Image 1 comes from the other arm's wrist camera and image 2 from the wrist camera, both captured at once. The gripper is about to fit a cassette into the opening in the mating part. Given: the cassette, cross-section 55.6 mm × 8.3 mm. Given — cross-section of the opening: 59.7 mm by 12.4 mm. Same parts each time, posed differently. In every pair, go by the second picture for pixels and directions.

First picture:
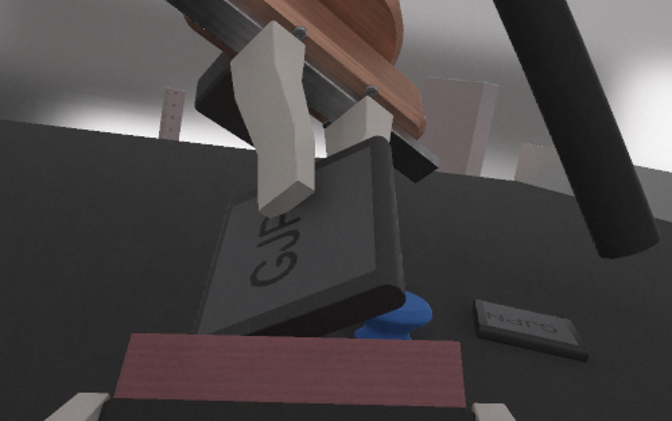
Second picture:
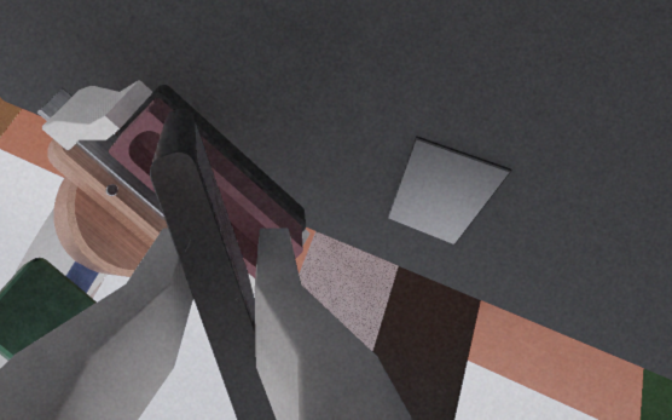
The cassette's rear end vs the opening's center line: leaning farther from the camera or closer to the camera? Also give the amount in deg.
Closer, 14°
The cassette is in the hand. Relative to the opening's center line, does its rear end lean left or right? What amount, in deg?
Right, 6°
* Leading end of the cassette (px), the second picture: (207, 199)

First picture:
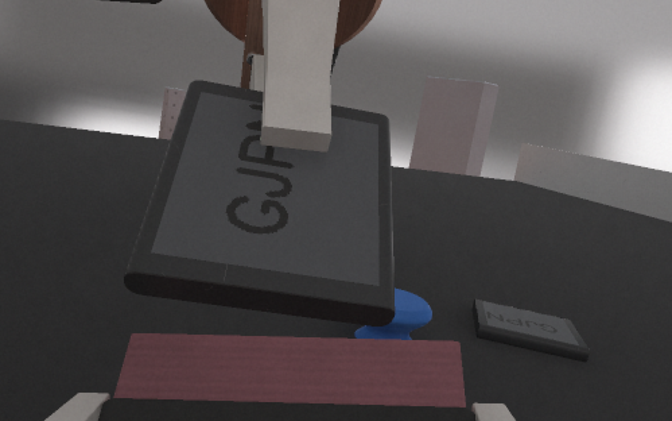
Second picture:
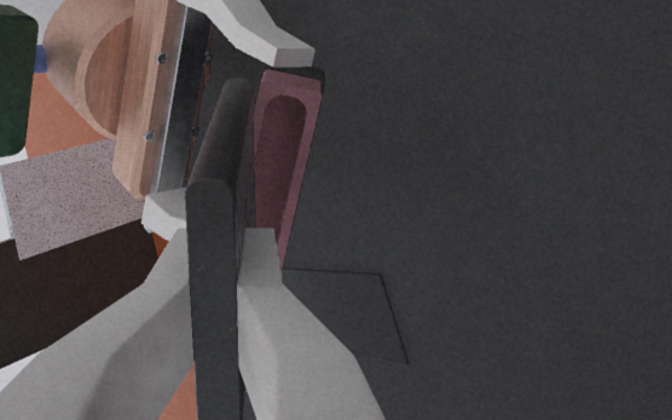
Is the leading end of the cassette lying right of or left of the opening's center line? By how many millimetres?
Left, 9.6 mm
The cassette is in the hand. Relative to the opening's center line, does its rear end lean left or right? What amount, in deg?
Right, 3°
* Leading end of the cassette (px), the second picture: (240, 170)

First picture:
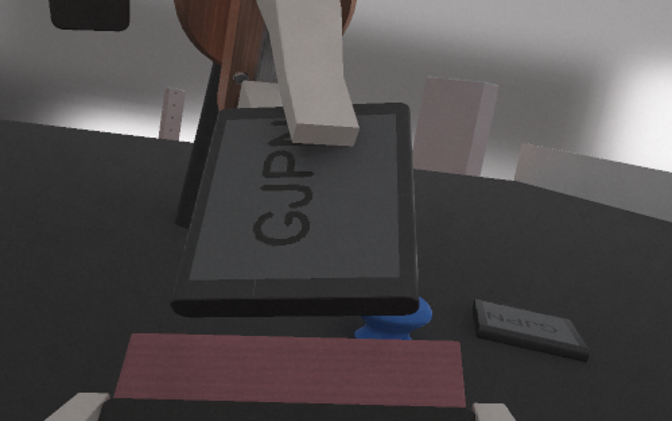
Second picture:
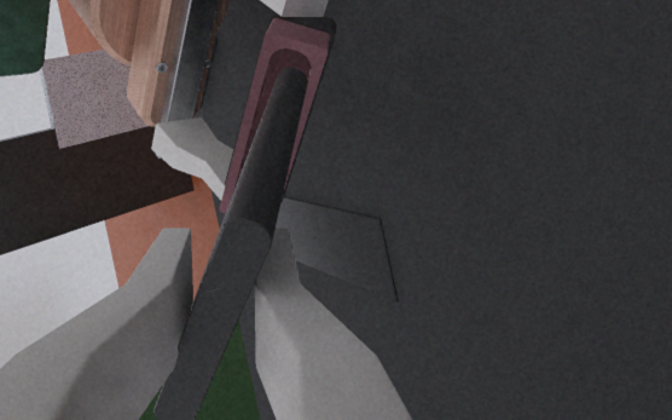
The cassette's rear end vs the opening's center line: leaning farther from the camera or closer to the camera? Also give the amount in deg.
0°
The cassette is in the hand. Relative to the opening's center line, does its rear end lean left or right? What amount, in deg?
0°
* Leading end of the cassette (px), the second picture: (264, 152)
